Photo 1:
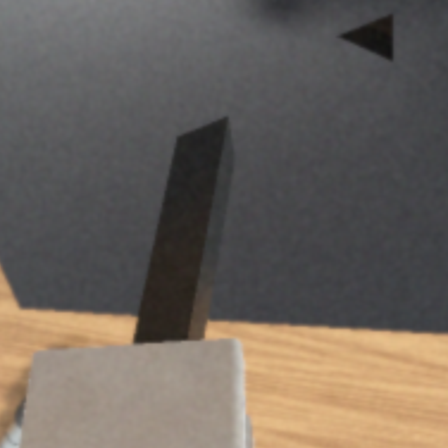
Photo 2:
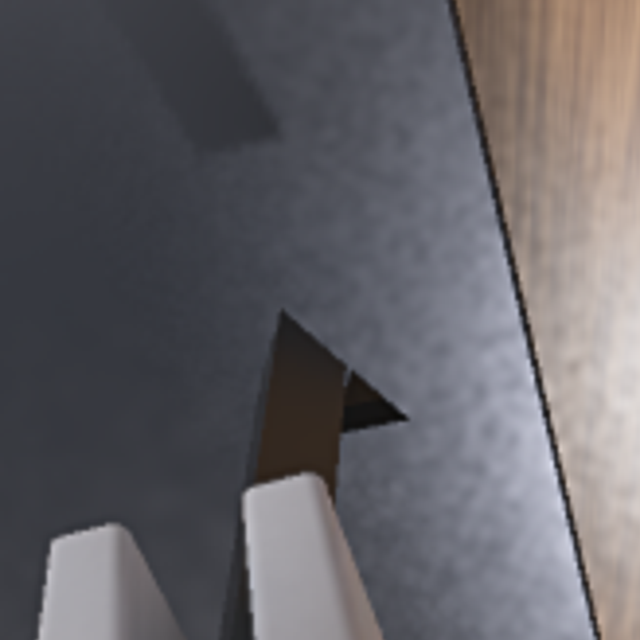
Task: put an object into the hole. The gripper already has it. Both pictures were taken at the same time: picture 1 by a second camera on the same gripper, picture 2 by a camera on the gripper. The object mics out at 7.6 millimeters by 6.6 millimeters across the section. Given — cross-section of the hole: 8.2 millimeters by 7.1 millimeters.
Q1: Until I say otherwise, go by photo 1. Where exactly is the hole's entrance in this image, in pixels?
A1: (374, 37)
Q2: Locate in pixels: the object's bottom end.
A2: (213, 137)
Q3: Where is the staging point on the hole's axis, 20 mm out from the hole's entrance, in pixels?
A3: (366, 154)
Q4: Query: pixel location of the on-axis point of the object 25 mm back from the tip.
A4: (179, 316)
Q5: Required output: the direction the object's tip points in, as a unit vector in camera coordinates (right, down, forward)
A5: [0.16, -0.82, 0.54]
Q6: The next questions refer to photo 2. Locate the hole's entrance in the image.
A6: (364, 408)
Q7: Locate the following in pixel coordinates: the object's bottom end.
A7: (295, 352)
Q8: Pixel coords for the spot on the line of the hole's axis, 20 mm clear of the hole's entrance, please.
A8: (357, 535)
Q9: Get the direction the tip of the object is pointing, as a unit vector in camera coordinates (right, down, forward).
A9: [0.06, -0.63, 0.77]
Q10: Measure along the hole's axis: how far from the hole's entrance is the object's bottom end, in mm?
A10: 17.6 mm
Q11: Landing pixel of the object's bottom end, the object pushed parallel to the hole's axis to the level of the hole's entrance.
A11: (307, 250)
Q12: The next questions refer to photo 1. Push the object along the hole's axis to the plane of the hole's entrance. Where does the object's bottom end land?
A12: (233, 37)
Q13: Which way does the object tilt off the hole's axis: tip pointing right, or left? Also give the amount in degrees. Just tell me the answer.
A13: 0 deg
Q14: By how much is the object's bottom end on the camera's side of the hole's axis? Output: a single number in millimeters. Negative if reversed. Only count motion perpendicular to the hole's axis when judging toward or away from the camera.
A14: -3.4
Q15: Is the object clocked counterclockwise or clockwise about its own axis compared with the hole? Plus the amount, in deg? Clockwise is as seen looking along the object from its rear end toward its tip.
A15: 0 deg
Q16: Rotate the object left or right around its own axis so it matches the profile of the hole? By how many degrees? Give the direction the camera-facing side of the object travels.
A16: 0 deg
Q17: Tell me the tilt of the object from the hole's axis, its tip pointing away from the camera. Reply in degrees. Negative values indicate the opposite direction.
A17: -1
